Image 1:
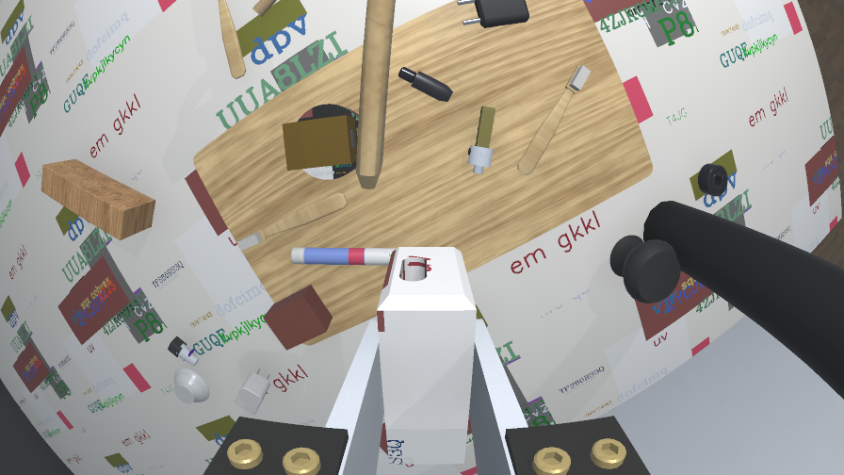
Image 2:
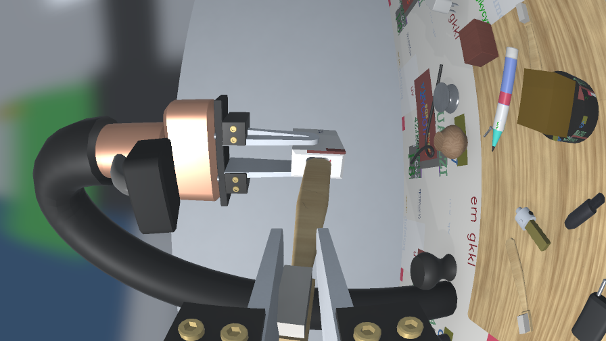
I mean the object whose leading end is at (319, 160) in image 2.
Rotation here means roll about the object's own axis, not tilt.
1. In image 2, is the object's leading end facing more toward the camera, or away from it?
away
